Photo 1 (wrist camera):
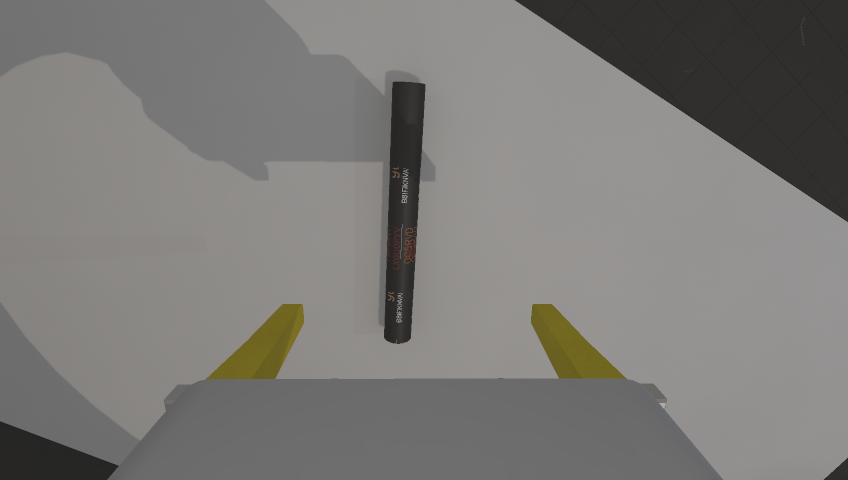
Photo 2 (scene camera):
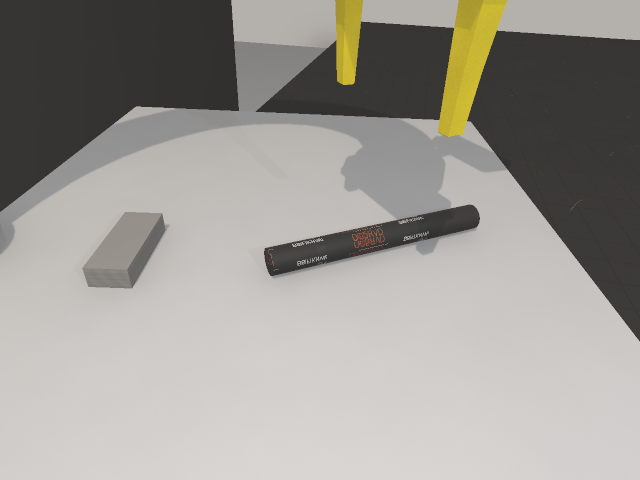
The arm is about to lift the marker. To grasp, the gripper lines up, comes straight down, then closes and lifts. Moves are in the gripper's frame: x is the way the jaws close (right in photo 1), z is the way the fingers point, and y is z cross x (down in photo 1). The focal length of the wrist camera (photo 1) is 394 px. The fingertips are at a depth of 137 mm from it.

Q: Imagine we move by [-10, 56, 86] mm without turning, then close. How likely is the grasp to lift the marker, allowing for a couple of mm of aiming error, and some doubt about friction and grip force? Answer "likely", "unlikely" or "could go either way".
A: likely

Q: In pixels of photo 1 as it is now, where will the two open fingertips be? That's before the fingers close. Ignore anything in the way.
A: [334, 329] and [466, 329]

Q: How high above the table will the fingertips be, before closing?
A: 6 mm

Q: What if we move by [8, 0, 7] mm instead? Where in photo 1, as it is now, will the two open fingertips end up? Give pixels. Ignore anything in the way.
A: [330, 303] and [547, 303]

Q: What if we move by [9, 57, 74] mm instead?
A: [364, 341] and [503, 341]

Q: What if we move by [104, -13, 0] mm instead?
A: [608, 279] and [837, 280]

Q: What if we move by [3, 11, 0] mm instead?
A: [314, 341] and [536, 341]

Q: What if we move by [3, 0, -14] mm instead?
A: [300, 333] and [552, 333]

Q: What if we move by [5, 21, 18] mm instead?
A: [333, 338] and [527, 338]

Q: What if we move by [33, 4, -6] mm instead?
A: [398, 332] and [631, 332]

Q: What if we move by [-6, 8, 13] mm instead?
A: [299, 315] and [505, 315]
